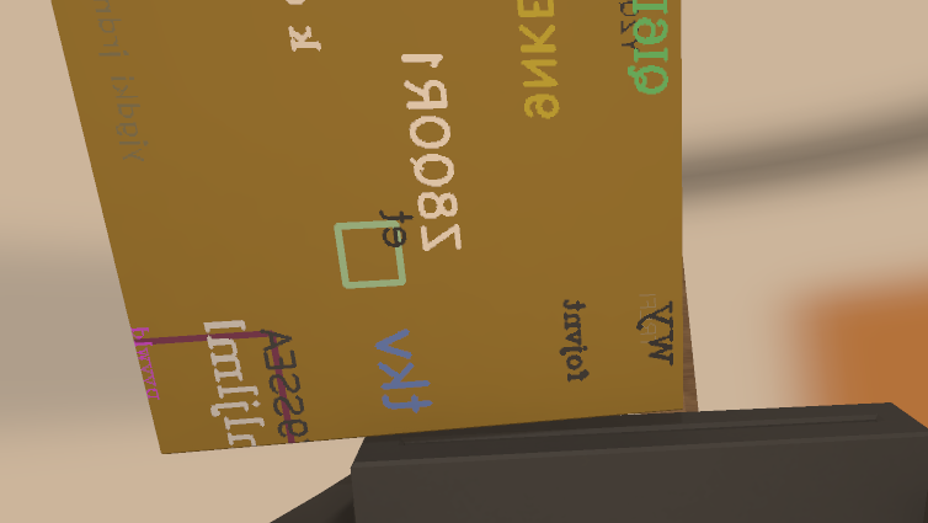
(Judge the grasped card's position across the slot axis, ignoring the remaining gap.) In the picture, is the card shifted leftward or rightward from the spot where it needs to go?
It's shifted leftward.
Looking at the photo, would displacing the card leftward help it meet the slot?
No
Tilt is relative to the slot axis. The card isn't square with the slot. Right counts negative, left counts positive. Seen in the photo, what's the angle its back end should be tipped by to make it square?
-2°
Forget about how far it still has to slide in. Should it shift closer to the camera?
No
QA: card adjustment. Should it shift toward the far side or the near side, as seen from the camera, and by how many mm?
Far side, 1.4 mm
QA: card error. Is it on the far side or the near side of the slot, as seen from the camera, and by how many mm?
Near side, 1.4 mm
